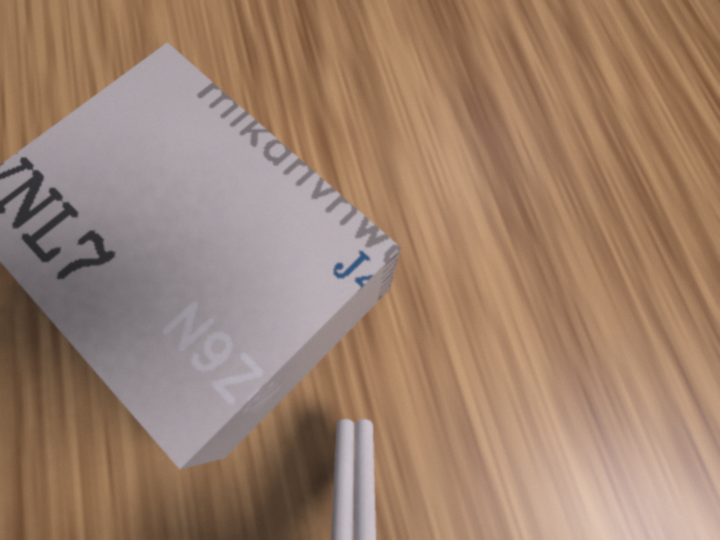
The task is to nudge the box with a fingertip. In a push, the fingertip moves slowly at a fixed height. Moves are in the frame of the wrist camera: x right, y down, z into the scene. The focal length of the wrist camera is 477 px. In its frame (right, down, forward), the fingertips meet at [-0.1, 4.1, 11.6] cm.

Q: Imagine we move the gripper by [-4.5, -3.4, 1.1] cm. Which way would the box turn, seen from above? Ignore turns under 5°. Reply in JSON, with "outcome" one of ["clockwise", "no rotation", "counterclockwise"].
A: {"outcome": "clockwise"}

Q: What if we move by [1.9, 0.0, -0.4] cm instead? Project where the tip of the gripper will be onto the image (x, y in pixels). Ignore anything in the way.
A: [434, 446]

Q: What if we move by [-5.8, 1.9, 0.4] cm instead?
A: [124, 511]
